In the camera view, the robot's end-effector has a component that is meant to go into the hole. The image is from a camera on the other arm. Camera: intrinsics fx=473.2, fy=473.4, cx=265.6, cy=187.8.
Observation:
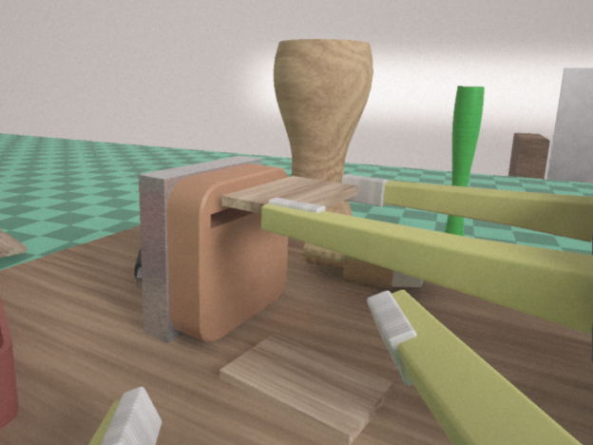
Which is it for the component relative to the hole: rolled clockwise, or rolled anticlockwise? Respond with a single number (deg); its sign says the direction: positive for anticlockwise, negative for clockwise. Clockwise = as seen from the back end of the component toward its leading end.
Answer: 0

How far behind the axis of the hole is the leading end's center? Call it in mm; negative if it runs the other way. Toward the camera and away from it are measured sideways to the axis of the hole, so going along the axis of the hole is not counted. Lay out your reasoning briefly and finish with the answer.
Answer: Leading end at (260, 189), hole at (251, 207)
Gap along the axis ≈ 3.3 mm
Pushed straight in, it lands at (254, 188)
Its miss has a component of 0.2 px away from the viewer
Scale that way ≈ 1.18 px/mm
Offset = 0.2 / 1.18 = 0.2 mm
=> 0.2

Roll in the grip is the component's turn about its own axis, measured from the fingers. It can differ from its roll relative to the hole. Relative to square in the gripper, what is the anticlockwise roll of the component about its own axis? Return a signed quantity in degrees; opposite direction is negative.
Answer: 0
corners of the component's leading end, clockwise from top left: (221, 195), (292, 175), (292, 183), (221, 205)
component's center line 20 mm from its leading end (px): (298, 195)
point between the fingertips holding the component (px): (312, 198)
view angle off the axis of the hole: 57°
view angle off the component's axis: 57°
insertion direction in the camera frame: [-0.84, -0.14, 0.53]
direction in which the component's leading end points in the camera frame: [-0.83, -0.14, 0.54]
